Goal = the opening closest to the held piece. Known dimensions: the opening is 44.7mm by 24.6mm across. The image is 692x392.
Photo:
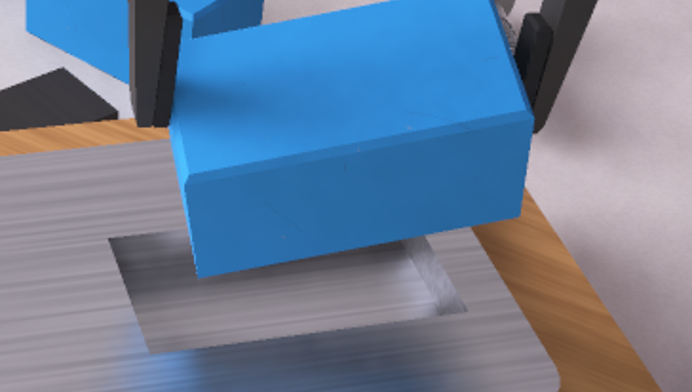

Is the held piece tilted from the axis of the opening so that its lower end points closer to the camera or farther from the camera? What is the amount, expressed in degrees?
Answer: 18 degrees farther
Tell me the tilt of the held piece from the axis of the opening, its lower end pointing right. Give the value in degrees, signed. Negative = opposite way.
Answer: +6
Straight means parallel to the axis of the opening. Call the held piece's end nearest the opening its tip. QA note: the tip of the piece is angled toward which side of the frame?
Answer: Right
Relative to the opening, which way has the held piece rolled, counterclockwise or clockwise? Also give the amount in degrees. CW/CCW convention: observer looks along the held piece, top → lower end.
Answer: 6 degrees clockwise
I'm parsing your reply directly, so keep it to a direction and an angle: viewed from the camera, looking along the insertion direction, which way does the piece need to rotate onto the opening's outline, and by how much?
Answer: counterclockwise 6°
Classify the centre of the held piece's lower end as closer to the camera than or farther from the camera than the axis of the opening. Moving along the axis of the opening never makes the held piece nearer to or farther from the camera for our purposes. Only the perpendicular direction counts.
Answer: farther
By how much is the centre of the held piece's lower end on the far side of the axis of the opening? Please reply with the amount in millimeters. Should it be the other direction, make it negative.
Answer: +3.2
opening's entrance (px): (285, 274)
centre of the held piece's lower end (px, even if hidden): (340, 183)
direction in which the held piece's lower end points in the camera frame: [0.11, 0.48, 0.87]
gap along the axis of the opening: 14.1 mm
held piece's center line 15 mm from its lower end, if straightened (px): (356, 88)
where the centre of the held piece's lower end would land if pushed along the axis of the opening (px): (327, 265)
